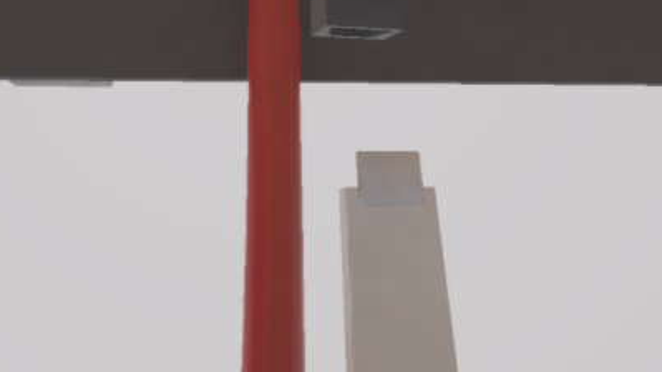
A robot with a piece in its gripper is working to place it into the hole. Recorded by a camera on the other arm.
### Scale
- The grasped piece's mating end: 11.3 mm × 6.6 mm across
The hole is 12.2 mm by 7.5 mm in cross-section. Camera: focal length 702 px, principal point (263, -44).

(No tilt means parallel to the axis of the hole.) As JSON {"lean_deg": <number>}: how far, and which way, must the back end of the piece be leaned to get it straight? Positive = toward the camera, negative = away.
{"lean_deg": -6.5}
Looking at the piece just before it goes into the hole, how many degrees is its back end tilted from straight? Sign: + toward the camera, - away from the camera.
+6.5°
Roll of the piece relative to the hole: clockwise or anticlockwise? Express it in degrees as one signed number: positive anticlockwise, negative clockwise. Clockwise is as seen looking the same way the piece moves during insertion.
5.6
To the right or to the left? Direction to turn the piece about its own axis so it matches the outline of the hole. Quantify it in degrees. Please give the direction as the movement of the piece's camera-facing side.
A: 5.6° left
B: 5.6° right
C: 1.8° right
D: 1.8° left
B
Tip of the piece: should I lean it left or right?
Right.
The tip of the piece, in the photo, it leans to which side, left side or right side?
left
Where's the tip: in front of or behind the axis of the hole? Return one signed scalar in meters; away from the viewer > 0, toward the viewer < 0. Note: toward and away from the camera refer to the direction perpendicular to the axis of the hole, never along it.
-0.0020
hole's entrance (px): (356, 32)
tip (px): (383, 153)
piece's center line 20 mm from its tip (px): (393, 279)
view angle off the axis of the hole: 79.0°
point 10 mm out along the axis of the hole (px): (357, 86)
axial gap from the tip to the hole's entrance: 0.0219 m
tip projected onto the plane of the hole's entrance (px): (378, 30)
